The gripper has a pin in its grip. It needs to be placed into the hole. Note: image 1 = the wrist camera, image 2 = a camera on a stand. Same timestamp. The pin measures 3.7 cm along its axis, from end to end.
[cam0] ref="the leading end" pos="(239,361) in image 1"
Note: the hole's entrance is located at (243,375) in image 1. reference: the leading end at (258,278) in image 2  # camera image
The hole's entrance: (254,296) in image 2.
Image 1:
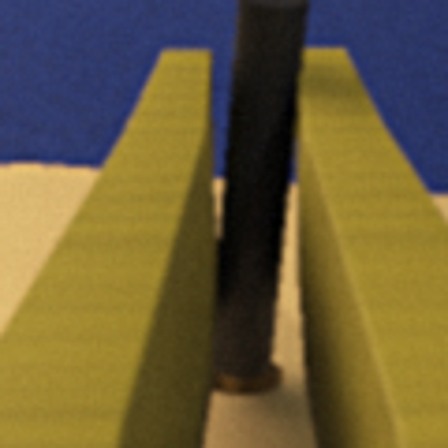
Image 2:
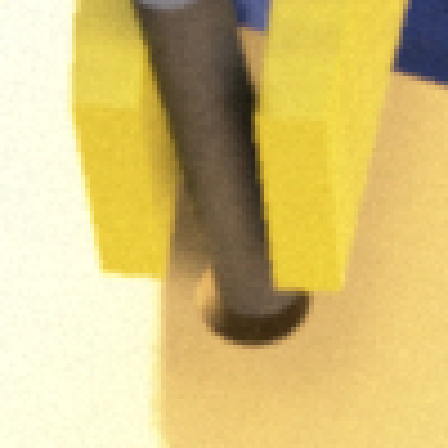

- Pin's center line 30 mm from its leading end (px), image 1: (266,74)
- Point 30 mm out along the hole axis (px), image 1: (237,83)
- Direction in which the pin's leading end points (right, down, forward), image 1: [-0.08, 0.91, 0.41]
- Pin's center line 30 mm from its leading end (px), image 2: (191,35)
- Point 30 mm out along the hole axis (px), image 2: (228,81)
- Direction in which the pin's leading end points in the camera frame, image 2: [0.14, 0.48, 0.87]
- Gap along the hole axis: 2 mm
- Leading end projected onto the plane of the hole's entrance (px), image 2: (260,290)
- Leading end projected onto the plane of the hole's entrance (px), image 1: (240,378)
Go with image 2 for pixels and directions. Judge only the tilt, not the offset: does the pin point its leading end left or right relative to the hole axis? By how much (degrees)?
Right, 5 degrees
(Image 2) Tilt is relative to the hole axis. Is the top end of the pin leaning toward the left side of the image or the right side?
Left side
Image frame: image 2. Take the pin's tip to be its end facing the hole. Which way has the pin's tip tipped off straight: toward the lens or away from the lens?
Toward the lens, by 5°.
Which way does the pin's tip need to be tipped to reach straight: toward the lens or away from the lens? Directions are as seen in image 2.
Away from the lens, by 5°.
